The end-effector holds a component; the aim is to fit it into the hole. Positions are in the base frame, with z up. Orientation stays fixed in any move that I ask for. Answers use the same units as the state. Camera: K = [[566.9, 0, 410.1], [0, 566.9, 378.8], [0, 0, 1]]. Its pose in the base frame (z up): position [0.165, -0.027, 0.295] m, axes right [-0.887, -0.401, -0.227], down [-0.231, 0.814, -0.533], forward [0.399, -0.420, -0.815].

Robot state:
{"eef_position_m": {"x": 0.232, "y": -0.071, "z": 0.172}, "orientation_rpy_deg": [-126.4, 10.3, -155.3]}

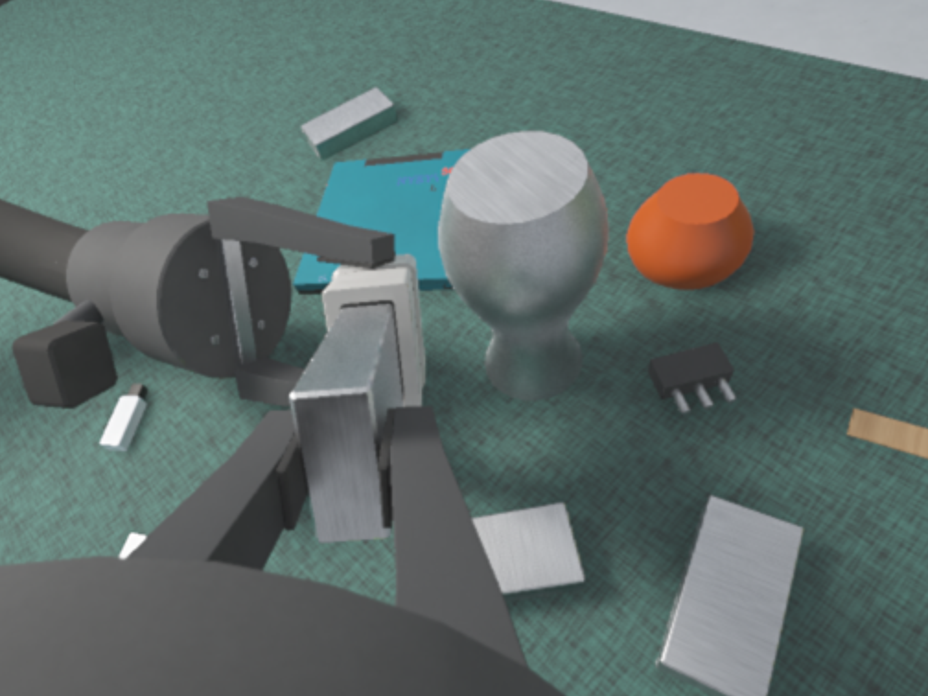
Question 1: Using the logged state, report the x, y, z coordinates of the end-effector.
{"x": 0.232, "y": -0.071, "z": 0.172}
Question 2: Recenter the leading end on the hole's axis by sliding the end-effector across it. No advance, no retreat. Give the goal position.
{"x": 0.232, "y": -0.071, "z": 0.172}
